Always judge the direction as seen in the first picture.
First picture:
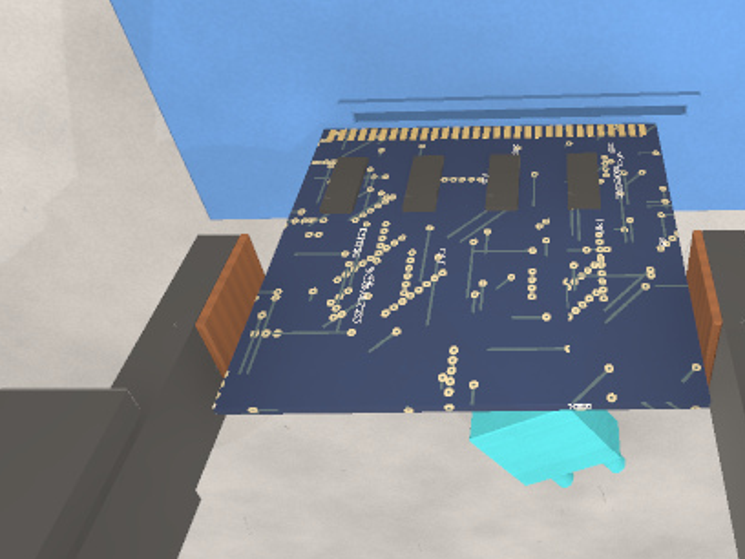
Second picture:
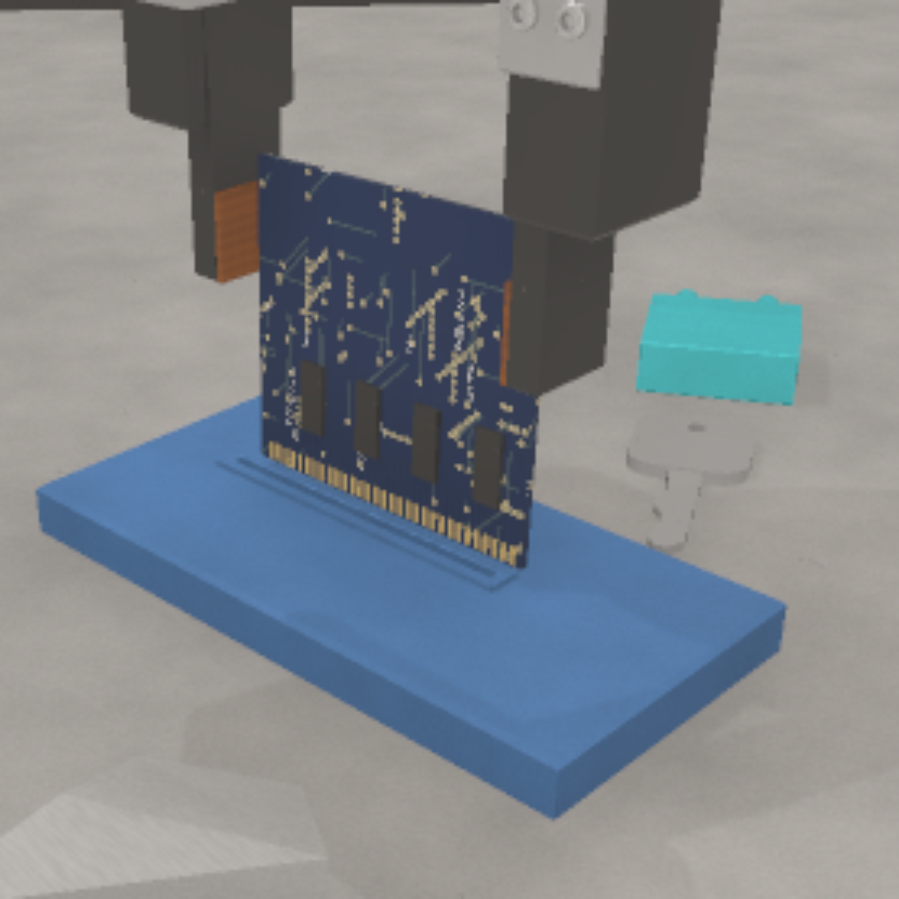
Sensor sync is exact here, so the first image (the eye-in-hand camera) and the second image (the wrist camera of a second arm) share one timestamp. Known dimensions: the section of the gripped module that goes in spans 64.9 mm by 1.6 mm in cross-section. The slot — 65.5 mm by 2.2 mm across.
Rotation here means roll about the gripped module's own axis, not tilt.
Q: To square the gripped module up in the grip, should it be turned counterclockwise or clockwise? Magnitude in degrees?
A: 0 degrees
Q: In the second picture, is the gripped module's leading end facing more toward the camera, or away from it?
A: away
